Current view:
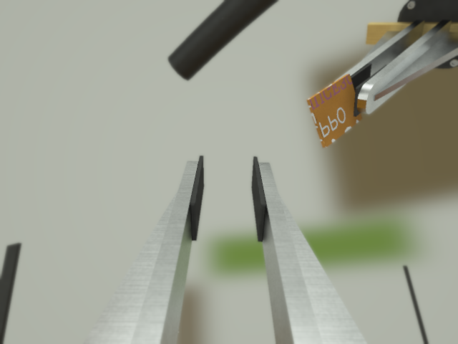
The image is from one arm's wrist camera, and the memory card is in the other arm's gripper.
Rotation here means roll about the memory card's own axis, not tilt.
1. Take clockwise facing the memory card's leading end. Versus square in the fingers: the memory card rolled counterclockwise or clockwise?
counterclockwise
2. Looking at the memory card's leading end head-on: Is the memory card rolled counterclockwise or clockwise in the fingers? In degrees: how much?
counterclockwise, 21°
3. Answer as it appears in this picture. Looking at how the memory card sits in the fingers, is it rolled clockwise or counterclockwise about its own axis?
counterclockwise
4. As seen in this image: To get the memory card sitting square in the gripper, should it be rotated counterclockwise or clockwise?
clockwise
